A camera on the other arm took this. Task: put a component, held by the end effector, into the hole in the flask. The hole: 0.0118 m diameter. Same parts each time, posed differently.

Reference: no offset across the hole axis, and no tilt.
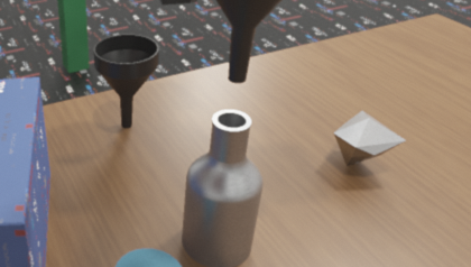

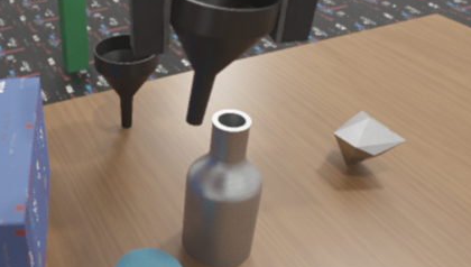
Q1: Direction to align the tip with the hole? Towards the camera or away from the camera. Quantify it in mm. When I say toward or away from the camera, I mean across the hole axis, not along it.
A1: Away, 8 mm

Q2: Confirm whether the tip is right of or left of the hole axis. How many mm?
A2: Left, 14 mm

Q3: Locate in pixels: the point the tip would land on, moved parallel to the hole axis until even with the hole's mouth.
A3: (193, 127)

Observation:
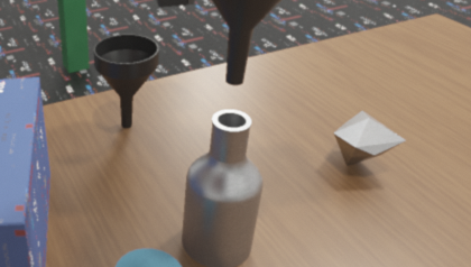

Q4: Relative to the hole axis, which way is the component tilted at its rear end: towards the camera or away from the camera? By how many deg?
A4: 0°

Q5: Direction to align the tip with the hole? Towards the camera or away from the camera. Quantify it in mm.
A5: Away, 1 mm

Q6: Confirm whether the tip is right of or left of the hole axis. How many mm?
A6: Left, 1 mm

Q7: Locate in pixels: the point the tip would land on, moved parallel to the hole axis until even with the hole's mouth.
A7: (229, 121)

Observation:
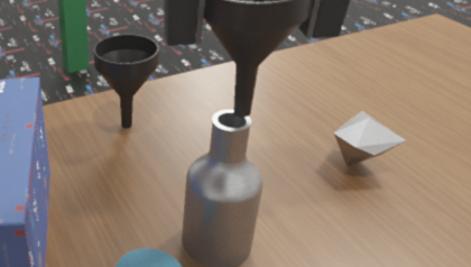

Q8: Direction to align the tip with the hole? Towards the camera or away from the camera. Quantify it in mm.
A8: Towards, 3 mm

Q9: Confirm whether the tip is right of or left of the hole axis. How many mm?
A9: Right, 4 mm

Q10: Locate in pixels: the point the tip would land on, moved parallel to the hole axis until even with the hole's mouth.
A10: (241, 117)
